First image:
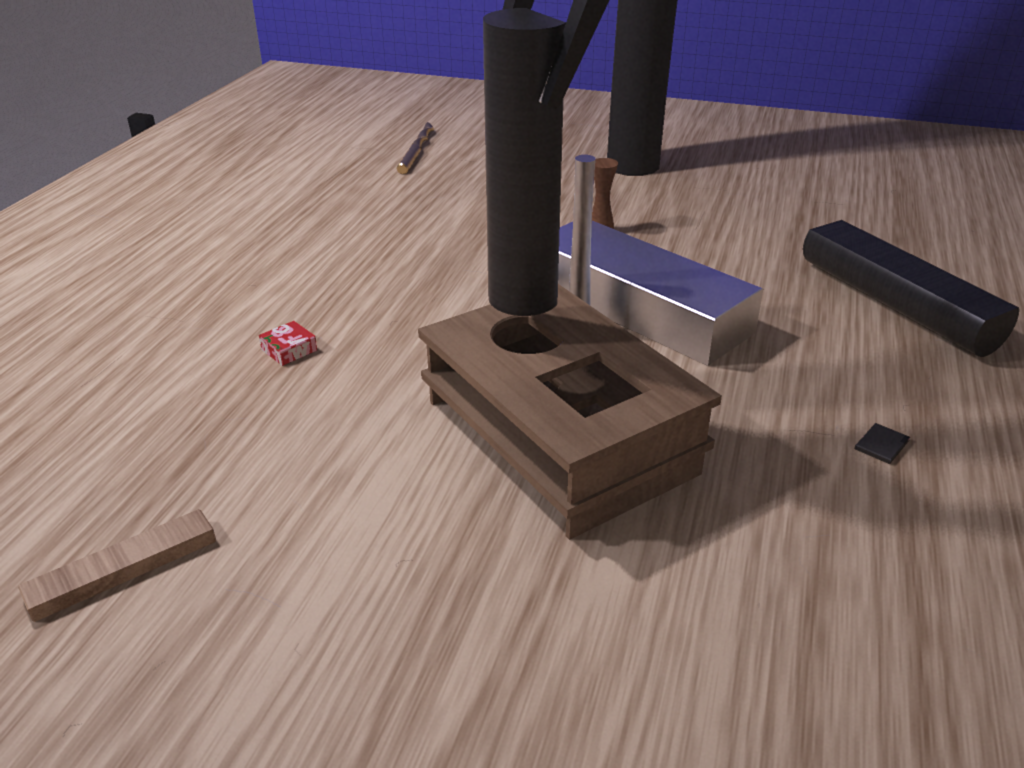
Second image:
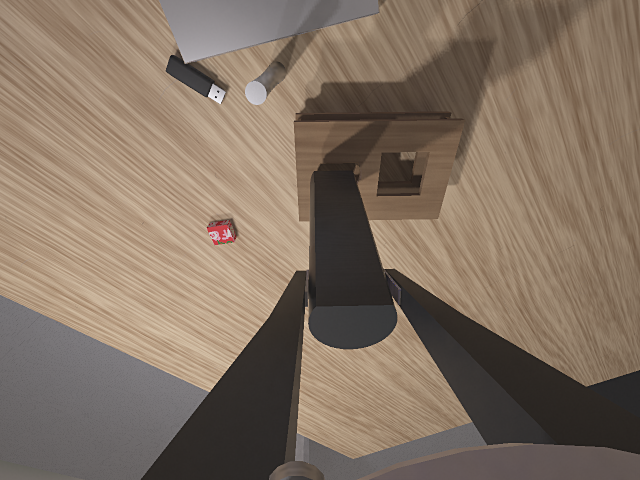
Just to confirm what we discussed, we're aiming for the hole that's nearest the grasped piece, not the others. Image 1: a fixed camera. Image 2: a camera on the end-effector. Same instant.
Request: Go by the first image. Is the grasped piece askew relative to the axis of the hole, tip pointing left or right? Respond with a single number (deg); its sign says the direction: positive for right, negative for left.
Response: 0

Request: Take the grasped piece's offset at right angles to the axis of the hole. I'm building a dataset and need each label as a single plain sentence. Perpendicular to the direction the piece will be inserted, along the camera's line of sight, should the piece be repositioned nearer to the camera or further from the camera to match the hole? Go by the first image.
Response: It should be repositioned nearer to the camera.
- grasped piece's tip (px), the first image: (523, 297)
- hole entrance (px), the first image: (527, 333)
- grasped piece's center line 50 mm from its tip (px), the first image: (524, 209)
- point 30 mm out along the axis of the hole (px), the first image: (528, 283)
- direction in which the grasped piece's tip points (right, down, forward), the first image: [0.00, 0.82, 0.58]
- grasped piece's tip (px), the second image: (332, 183)
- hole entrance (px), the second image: (338, 175)
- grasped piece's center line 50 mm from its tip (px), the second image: (337, 213)
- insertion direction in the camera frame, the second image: [-0.02, -0.58, 0.82]
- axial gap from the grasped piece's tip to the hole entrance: 18.3 mm
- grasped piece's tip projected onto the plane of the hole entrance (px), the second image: (331, 174)
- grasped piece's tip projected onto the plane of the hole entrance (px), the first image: (523, 327)

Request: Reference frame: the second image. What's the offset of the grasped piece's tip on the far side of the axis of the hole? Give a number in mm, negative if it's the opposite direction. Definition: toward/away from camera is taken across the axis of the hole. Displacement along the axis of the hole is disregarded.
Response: -2.7
